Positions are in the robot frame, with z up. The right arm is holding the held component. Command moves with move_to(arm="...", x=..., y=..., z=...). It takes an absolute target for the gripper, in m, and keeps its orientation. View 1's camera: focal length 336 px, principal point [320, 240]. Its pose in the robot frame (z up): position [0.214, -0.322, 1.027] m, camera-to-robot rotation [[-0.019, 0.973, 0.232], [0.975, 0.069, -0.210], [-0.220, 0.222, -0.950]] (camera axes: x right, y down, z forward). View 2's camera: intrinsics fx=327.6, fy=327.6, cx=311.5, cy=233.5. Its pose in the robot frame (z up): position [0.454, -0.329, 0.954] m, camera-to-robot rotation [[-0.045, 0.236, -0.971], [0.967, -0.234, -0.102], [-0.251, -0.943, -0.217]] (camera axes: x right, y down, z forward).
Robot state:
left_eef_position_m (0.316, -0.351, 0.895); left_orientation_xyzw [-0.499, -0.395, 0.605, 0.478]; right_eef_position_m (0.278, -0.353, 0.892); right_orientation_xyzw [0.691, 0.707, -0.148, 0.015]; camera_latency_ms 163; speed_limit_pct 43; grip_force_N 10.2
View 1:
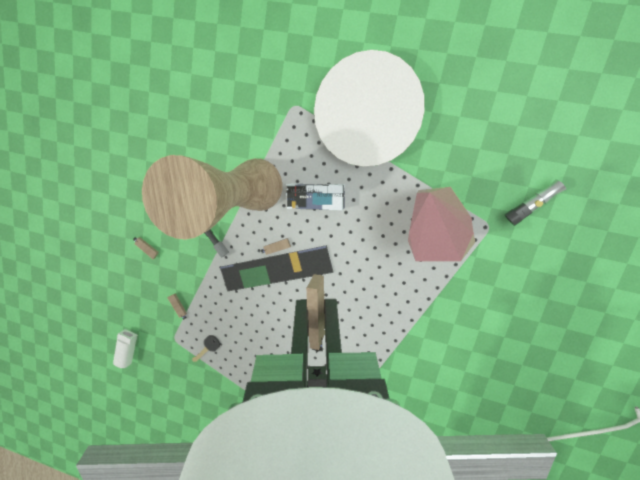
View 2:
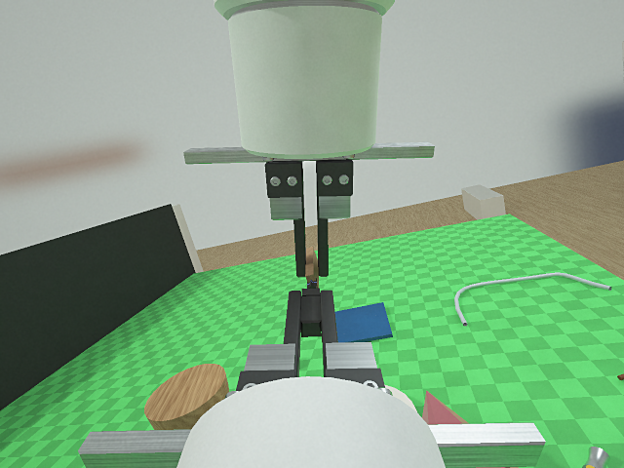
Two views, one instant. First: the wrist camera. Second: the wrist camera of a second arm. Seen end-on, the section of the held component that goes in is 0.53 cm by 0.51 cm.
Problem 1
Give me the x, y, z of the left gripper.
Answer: (0.316, -0.351, 0.895)
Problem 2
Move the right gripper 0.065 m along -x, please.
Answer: move_to(arm="right", x=0.213, y=-0.353, z=0.892)
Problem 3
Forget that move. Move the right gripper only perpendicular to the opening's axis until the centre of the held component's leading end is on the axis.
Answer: move_to(arm="right", x=0.279, y=-0.353, z=0.895)
